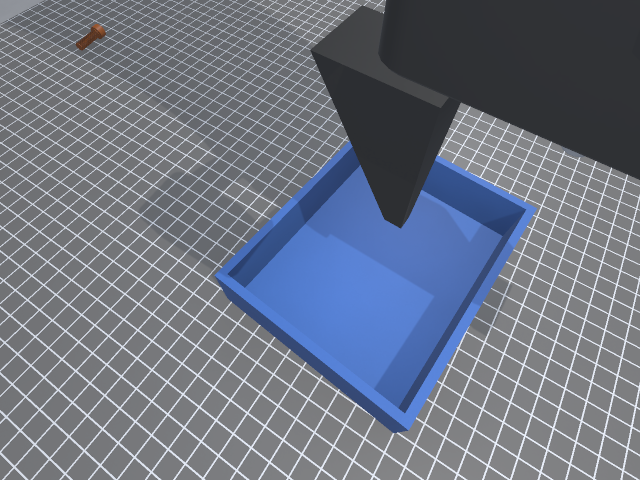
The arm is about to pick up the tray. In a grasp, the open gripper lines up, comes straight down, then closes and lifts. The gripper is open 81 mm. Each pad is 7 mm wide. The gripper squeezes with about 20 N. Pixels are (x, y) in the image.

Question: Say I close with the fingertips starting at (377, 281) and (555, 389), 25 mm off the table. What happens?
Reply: It's held firmly, and lifts cleanly.
